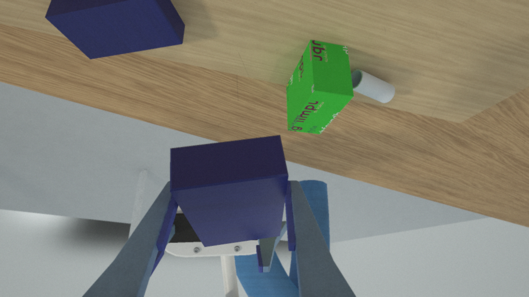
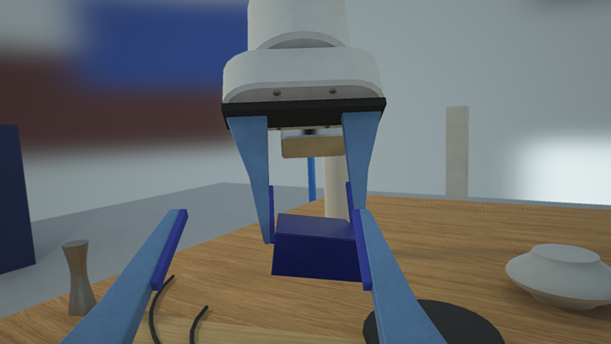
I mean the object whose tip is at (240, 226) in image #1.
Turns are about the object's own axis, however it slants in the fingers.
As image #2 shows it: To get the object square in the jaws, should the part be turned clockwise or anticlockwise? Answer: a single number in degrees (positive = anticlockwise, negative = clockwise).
8

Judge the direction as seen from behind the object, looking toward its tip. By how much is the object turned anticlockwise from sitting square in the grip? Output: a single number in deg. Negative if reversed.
8

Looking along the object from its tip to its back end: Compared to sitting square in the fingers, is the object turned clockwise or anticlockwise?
clockwise

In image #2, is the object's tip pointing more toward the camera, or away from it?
toward

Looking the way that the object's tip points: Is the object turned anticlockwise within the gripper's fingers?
yes
